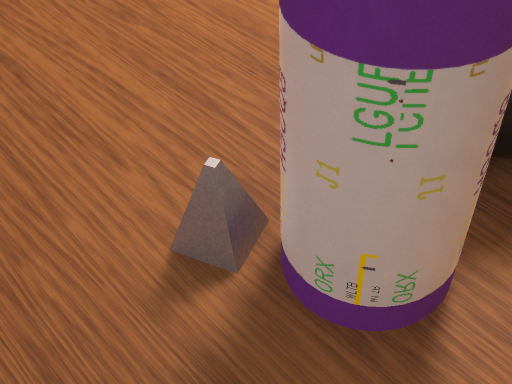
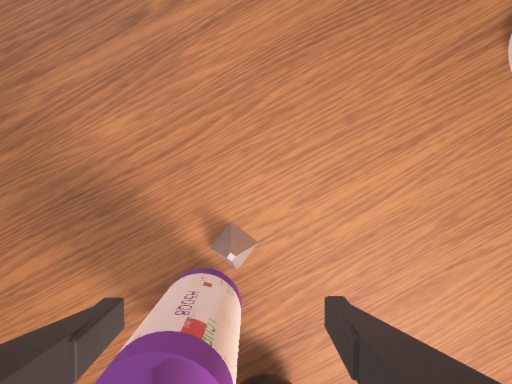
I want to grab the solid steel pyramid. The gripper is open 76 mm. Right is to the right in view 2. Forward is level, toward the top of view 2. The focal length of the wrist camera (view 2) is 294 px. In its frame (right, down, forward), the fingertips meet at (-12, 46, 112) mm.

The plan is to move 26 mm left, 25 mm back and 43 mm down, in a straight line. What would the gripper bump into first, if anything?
Nothing

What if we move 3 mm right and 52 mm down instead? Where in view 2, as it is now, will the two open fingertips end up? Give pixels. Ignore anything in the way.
(170, 272) and (306, 271)

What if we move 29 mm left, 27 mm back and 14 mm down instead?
(70, 362) and (248, 360)
